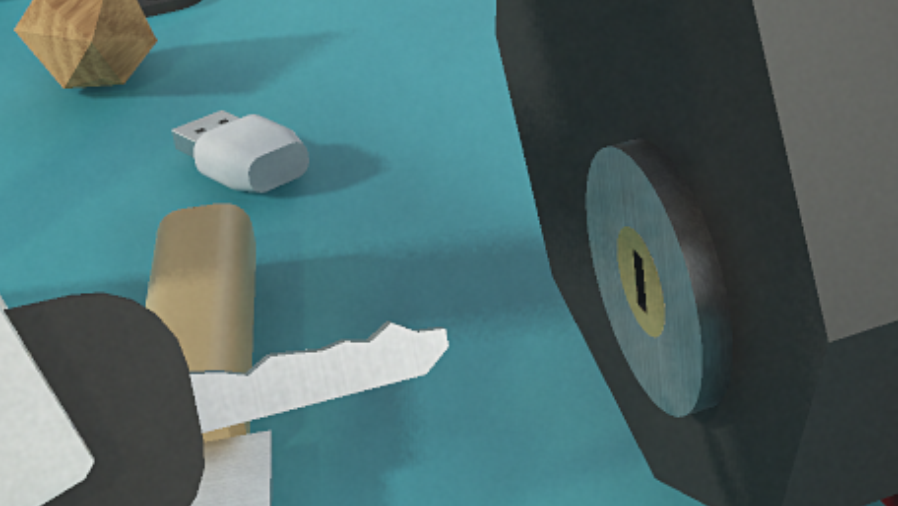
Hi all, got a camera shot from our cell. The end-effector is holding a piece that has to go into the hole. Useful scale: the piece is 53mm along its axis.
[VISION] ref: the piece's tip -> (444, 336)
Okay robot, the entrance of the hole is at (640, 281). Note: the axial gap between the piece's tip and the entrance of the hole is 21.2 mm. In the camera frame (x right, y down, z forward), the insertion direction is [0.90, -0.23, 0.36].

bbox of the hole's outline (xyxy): [633, 248, 647, 315]
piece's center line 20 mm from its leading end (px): (259, 383)
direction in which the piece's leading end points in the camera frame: [0.90, -0.19, 0.38]
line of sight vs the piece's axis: 77°
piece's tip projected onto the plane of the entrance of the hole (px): (623, 284)
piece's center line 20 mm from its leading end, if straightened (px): (261, 390)
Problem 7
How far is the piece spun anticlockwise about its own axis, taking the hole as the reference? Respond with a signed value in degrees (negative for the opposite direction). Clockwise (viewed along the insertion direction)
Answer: 21
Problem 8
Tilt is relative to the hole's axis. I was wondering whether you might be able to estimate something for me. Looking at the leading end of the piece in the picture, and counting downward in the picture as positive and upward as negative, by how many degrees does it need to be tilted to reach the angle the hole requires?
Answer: -2°
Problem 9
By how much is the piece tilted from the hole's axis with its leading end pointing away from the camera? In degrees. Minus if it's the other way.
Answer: 1
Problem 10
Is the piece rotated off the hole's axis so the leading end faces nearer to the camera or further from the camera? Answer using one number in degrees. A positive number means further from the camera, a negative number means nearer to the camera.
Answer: 1
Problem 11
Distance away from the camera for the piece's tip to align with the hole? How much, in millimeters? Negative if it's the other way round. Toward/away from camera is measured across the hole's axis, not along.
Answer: -6.1
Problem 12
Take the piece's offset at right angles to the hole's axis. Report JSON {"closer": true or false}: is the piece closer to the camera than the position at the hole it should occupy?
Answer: {"closer": false}
